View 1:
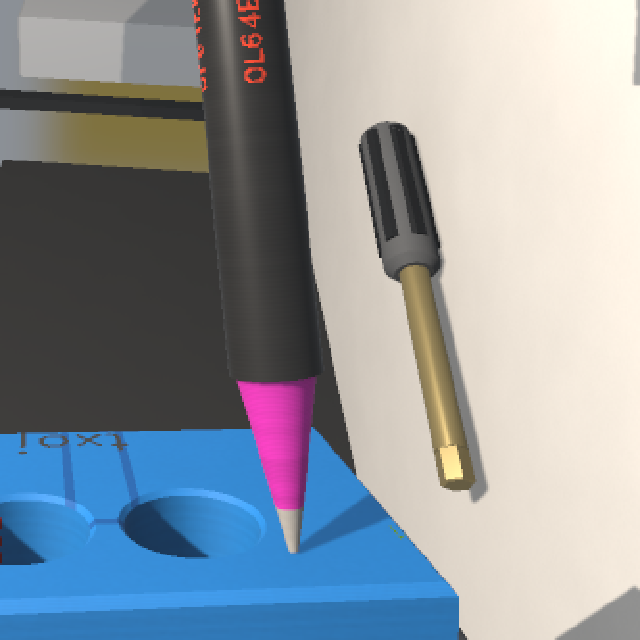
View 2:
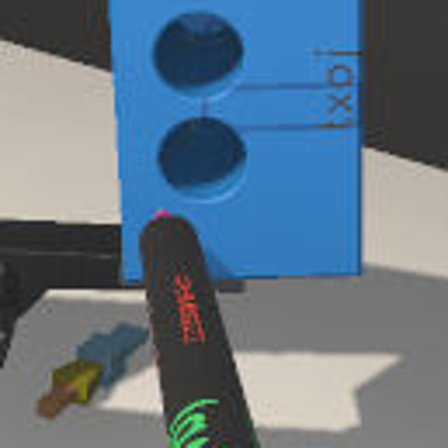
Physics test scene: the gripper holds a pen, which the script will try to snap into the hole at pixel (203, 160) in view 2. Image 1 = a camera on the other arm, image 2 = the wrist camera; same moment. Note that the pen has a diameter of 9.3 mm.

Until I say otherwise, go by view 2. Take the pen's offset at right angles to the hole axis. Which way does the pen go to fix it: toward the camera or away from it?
Toward the camera, 9.6 mm.

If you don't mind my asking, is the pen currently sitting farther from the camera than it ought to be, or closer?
farther

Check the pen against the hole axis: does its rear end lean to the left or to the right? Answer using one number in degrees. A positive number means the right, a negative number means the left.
+6

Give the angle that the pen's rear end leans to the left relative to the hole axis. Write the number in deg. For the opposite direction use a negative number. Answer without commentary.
-6

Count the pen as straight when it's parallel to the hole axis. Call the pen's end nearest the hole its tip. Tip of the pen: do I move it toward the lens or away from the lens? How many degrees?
Toward the lens, 6°

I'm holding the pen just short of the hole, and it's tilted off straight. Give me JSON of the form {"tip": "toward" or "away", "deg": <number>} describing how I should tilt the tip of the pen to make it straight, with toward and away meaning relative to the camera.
{"tip": "toward", "deg": 6}
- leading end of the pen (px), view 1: [293, 550]
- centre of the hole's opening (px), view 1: [192, 520]
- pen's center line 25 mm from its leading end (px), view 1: [267, 292]
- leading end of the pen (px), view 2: [161, 211]
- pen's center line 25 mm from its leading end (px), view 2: [172, 260]
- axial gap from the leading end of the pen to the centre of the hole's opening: 0.2 mm
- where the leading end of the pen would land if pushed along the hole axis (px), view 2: [161, 210]
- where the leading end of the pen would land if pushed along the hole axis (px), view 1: [293, 552]

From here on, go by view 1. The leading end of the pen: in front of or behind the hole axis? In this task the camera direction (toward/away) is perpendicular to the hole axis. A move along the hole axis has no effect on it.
in front

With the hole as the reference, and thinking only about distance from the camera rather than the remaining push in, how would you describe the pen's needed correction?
Further from the camera
